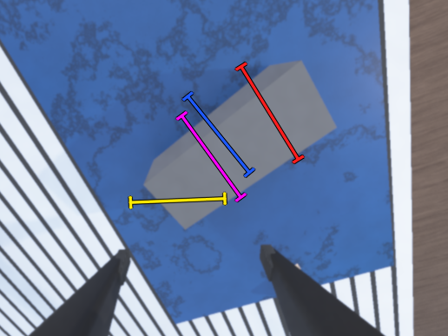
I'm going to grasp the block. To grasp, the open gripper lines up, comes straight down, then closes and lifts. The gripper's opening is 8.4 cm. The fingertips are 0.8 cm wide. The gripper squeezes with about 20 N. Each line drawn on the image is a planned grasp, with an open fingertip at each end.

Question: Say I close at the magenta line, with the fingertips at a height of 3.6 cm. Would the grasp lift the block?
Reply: Yes.
